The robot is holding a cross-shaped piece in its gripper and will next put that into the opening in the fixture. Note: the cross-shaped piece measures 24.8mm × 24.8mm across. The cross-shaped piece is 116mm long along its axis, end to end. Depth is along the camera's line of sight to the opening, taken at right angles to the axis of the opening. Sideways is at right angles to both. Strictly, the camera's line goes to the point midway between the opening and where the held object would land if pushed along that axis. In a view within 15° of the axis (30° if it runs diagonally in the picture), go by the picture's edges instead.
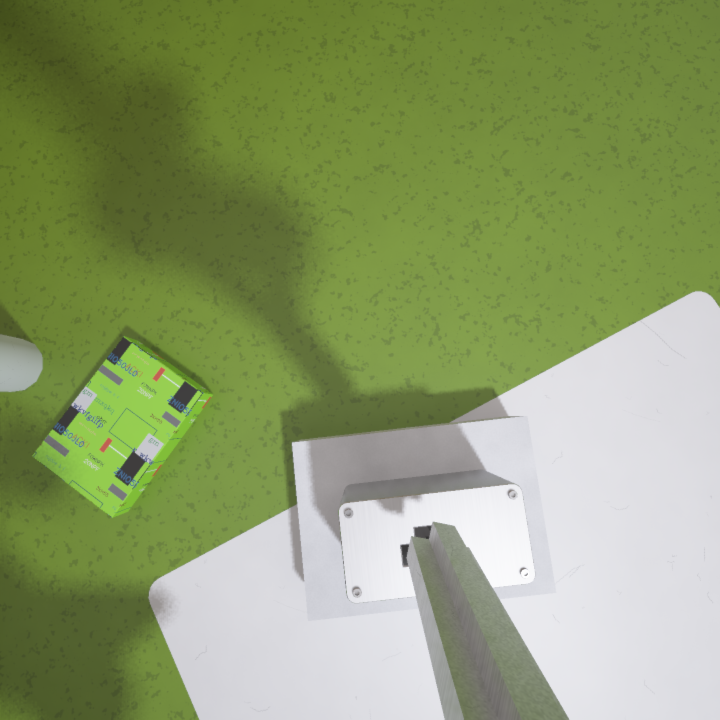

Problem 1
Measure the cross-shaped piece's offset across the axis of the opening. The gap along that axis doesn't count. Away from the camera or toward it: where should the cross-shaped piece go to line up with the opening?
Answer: Away from it
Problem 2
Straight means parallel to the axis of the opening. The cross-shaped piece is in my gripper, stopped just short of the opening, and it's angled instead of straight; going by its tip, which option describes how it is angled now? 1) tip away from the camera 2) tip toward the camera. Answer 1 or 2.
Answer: 2
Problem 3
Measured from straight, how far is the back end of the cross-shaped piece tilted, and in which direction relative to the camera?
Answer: 7°, away from the camera
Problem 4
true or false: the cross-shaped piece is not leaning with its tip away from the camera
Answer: true
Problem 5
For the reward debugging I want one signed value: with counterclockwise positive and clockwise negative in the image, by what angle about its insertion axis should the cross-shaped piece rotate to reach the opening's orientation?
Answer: 18°
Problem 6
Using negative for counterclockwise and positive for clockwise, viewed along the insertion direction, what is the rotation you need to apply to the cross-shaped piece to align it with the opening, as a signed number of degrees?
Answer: -18°
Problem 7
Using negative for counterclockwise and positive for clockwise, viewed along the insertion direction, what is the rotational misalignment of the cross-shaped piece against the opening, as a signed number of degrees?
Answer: +18°
